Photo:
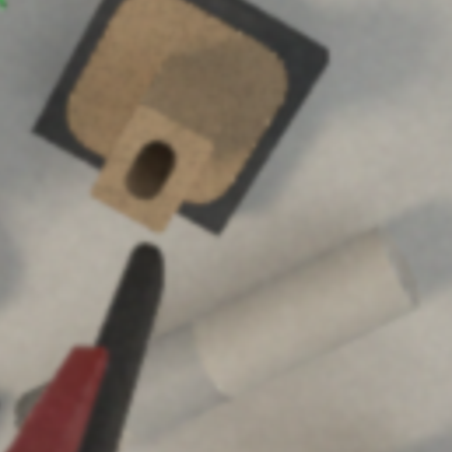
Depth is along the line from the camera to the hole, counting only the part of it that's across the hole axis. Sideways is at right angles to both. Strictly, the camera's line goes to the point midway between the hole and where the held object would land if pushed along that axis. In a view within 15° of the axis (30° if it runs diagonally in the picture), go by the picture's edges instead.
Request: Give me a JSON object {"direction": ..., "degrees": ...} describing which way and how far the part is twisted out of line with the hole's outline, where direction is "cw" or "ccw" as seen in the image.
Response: {"direction": "ccw", "degrees": 29}

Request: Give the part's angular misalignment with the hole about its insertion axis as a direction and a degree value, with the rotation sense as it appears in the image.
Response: anticlockwise 29 deg

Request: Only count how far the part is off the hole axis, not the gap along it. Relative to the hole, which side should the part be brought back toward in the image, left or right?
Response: Left

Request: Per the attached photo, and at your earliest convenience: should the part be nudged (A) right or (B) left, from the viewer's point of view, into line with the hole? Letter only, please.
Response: B

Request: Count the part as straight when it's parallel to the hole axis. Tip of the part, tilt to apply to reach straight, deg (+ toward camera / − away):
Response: 5°

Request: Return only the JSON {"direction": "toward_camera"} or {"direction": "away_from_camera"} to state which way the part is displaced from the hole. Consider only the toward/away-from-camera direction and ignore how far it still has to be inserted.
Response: {"direction": "away_from_camera"}
